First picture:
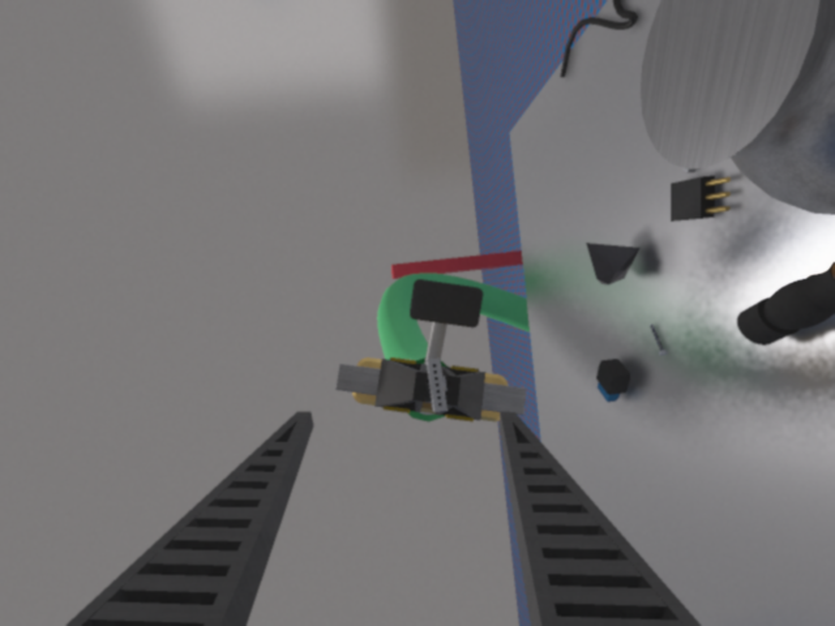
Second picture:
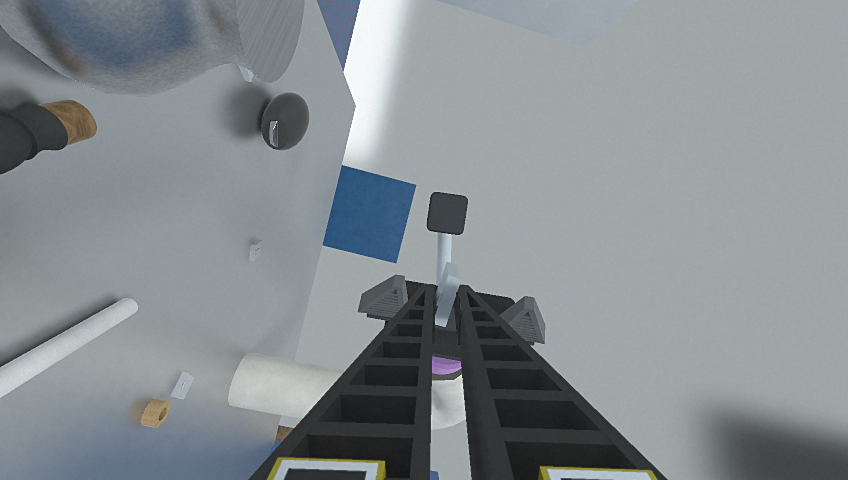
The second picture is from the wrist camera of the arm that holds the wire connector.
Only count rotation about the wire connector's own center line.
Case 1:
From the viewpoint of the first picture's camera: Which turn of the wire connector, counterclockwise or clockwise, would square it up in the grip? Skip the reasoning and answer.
Clockwise
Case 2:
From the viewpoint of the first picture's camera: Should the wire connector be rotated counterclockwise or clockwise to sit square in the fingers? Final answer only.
Clockwise
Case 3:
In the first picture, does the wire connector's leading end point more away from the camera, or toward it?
Toward
